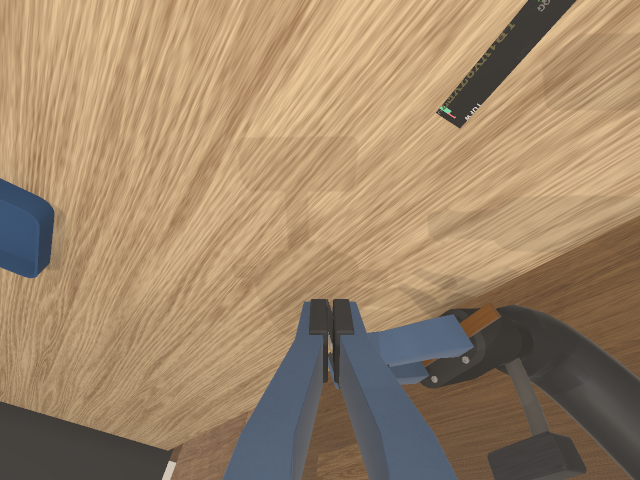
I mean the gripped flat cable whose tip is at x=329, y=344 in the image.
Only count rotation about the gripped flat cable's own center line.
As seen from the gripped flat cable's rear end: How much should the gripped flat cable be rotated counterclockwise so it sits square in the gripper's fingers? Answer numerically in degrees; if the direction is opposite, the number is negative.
-15
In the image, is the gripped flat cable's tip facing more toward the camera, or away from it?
Away
